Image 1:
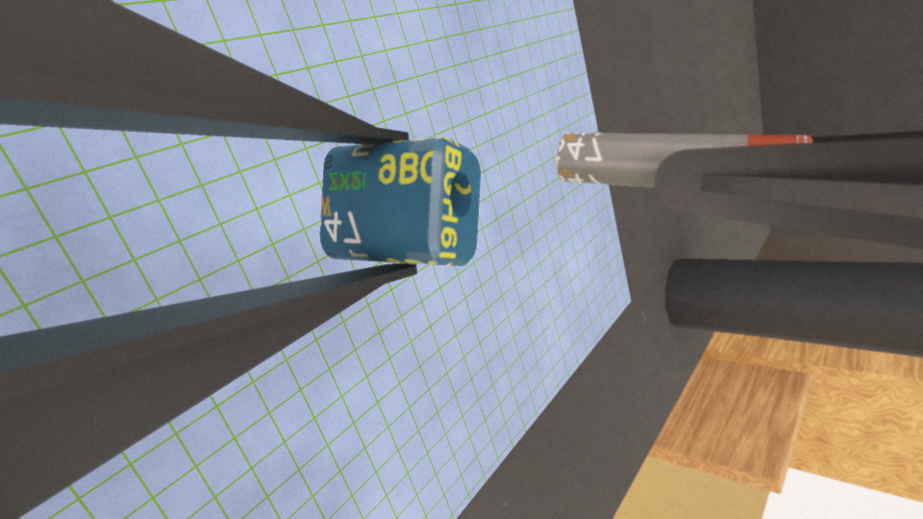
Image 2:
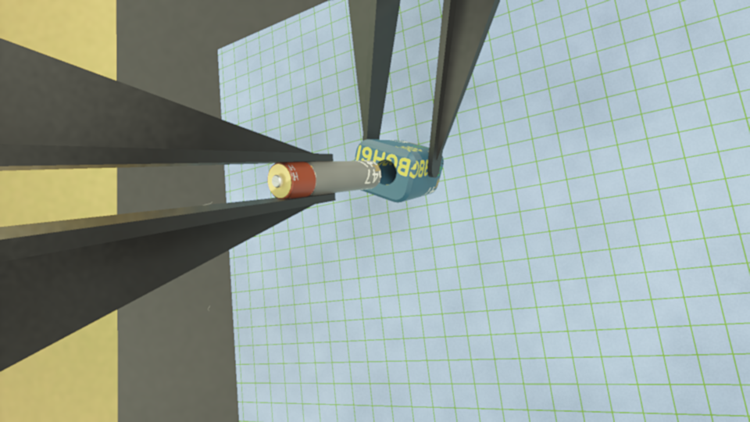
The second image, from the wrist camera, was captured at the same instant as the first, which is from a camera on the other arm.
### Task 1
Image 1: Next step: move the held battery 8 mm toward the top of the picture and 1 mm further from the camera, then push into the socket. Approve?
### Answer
No. That move goes the wrong way. Tilt the held battery's tail end 5° toward the top of the picture, pivoting on its tip. Shift the held battery 8 mm toward the bottom of the picture and 1 mm further from the camera. Then guide it straight in.
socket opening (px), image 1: (461, 194)
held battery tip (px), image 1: (563, 157)
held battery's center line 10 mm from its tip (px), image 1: (610, 159)
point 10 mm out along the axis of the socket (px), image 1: (497, 193)
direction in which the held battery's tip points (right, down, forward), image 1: [-0.87, -0.13, 0.47]
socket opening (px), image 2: (385, 172)
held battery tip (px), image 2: (369, 174)
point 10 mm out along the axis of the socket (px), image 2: (373, 173)
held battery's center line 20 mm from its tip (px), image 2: (334, 177)
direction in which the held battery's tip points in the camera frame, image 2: [0.57, -0.12, 0.81]
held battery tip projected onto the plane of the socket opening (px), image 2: (401, 170)
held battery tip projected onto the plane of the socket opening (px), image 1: (457, 163)
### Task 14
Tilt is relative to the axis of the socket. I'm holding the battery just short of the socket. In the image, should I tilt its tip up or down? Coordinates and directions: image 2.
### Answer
Up
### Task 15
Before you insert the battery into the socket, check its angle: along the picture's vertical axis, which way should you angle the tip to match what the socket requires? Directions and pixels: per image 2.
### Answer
Up
